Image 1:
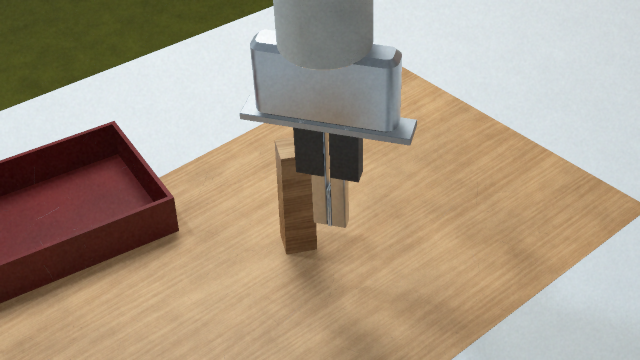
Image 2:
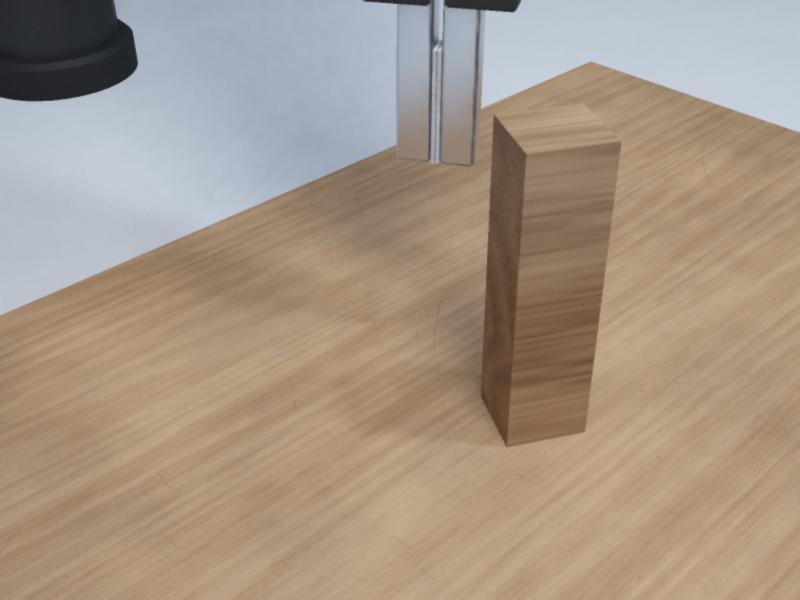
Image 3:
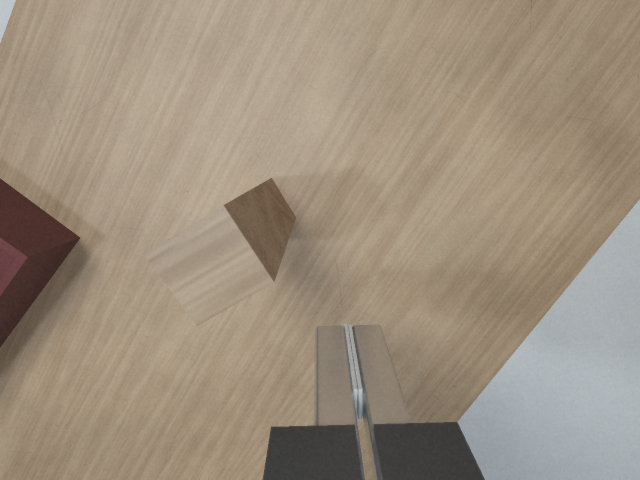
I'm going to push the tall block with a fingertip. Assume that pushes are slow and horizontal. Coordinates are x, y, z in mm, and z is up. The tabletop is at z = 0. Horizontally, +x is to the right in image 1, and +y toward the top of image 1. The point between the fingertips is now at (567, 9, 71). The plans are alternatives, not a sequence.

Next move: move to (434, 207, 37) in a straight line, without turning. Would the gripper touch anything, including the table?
Yes

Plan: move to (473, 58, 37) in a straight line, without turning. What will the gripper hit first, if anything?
Nothing
